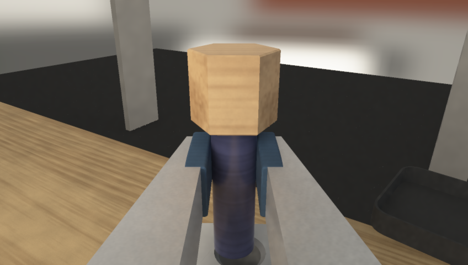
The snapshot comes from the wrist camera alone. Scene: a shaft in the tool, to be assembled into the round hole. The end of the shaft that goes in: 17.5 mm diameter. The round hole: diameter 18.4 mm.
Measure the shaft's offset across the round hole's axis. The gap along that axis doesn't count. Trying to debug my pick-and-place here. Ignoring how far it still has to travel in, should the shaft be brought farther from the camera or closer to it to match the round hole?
Closer
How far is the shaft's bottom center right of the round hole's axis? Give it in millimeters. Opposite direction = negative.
-2.6
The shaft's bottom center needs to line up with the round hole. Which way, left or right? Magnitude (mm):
2.6 mm right
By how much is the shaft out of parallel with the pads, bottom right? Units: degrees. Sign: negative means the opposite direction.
0
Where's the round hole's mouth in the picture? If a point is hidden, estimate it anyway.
(239, 251)
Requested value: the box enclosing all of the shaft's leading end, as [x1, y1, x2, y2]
[218, 237, 249, 259]
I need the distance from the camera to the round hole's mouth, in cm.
15.1 cm
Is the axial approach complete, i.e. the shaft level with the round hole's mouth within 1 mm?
yes
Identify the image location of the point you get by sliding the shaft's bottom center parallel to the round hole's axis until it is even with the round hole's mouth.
(233, 248)
